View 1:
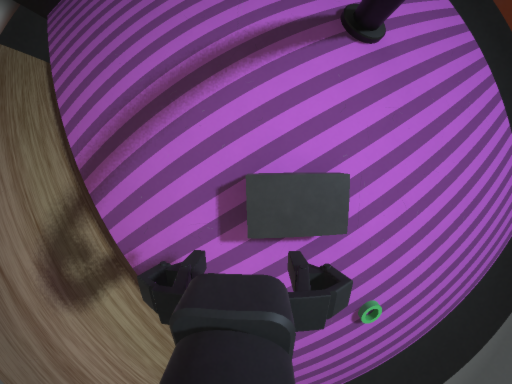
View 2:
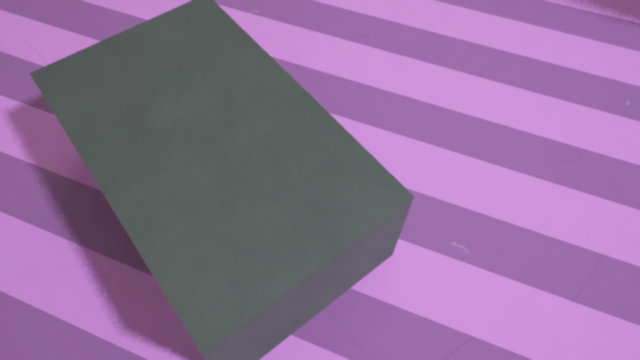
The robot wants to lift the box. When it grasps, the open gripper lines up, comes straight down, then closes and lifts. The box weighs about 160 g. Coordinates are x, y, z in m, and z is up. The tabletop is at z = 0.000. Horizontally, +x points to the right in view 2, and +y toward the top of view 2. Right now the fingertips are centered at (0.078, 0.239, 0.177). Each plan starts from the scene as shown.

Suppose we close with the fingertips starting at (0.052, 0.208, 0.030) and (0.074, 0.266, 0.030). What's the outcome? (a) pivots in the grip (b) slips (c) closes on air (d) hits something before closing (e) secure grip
b

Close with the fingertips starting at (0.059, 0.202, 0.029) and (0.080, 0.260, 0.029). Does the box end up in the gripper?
No.

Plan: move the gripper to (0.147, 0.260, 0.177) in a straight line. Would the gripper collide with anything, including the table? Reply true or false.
false

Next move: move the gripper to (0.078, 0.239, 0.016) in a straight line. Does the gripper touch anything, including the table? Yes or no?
Yes

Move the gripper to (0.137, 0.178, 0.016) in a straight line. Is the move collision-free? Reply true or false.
false

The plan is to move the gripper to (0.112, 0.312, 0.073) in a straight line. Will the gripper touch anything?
No.

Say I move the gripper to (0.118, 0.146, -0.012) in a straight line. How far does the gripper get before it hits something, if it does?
About 0.142 m
